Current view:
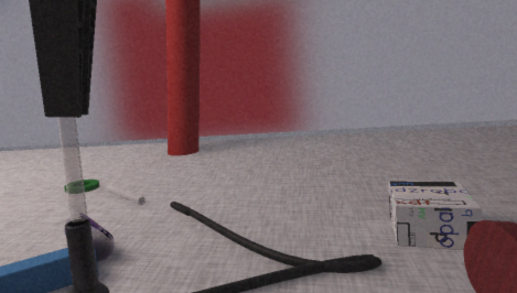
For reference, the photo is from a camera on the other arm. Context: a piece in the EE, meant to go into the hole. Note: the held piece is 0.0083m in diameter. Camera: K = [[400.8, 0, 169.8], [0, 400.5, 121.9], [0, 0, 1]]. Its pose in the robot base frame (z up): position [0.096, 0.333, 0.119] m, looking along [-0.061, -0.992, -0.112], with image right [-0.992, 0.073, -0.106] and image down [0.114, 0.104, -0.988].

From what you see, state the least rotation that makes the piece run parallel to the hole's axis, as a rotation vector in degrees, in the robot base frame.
[-4, 0, 0]
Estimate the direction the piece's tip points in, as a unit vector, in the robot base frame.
[0.00, 0.07, -1.00]
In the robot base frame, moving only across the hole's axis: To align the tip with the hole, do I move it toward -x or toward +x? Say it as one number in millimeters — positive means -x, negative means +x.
-0.6
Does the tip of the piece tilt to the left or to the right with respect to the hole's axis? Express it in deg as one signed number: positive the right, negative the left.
-1
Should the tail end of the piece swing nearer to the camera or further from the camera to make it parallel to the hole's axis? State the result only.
nearer
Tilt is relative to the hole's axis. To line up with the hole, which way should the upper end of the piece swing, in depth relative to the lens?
Toward the lens
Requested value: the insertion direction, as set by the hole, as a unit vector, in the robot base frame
[0.00, 0.00, -1.00]
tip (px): (79, 219)
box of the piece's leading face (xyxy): [70, 216, 87, 221]
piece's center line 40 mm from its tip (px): (69, 137)
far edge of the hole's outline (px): (77, 219)
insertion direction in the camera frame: [0.11, 0.99, 0.11]
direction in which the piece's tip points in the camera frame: [0.11, 0.99, 0.04]
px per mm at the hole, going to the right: 2.1
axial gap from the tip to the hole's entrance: 1.0 mm
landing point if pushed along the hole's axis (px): (79, 221)
